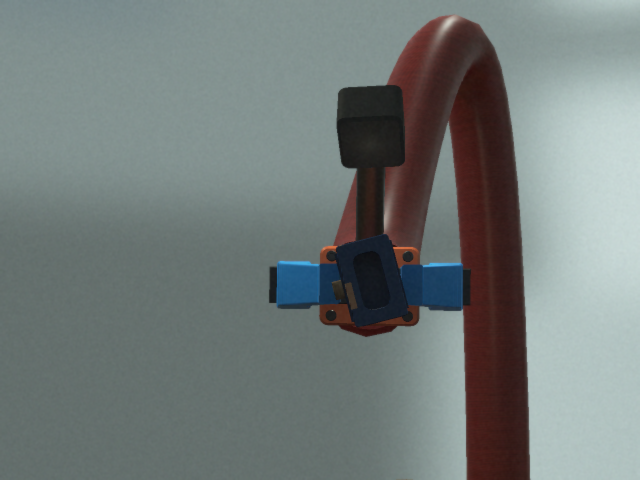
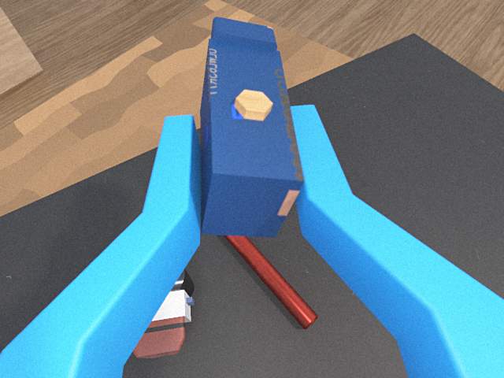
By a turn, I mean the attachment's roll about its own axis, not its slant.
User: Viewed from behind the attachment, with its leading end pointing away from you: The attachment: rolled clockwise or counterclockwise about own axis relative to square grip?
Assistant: Clockwise
